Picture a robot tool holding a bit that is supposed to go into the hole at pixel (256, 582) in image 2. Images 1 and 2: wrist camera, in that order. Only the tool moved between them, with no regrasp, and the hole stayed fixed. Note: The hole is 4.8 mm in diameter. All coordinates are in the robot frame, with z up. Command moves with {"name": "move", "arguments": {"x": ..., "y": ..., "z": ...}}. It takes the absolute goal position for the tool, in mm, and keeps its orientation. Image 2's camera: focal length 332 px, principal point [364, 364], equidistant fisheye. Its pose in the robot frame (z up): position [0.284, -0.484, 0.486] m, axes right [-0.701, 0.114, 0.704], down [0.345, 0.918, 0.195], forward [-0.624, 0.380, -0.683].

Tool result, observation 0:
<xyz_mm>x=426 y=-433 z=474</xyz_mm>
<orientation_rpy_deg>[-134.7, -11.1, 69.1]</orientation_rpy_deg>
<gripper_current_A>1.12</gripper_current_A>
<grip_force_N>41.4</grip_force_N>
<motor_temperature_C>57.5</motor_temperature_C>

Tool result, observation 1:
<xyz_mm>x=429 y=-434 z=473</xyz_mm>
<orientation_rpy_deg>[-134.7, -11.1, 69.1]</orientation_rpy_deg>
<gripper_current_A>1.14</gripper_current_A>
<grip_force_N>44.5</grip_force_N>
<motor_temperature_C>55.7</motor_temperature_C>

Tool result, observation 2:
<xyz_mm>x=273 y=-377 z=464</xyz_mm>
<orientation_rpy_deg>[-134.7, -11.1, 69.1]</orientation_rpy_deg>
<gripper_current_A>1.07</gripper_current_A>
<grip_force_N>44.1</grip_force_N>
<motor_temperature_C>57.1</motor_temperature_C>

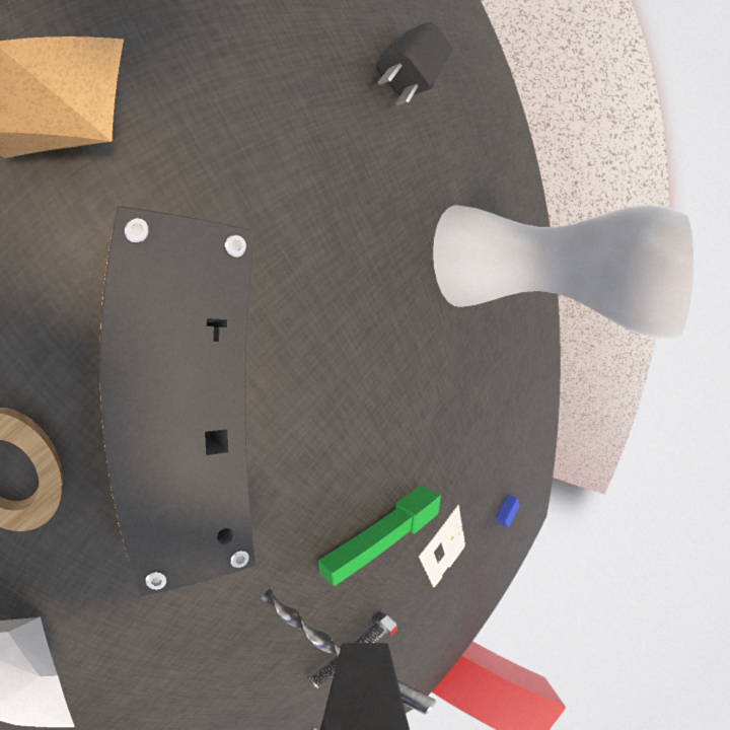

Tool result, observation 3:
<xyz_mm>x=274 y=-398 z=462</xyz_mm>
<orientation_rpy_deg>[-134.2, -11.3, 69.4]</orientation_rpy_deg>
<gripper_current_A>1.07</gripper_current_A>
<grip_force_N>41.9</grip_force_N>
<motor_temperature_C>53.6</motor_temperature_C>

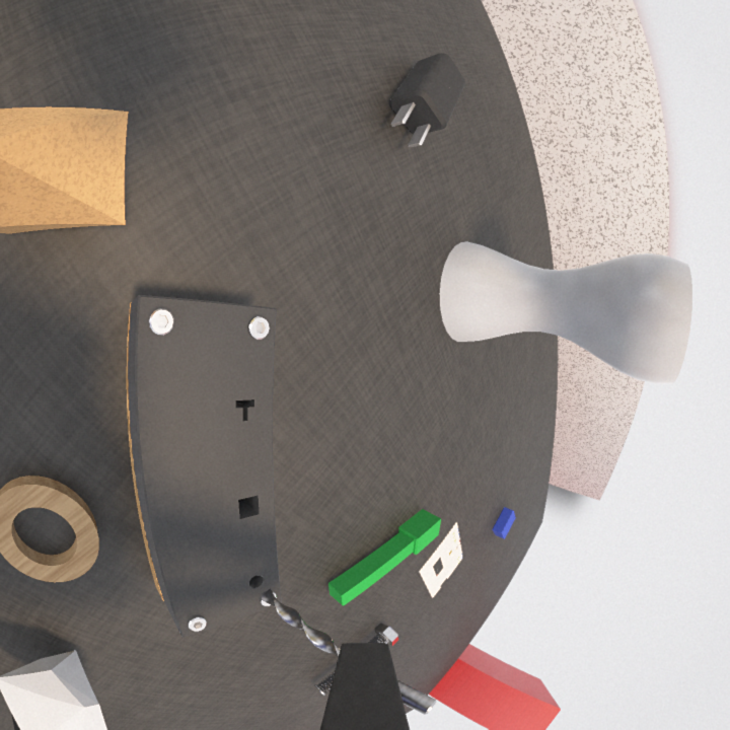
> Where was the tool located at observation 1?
x=429 y=-434 z=473
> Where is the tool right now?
x=274 y=-398 z=462
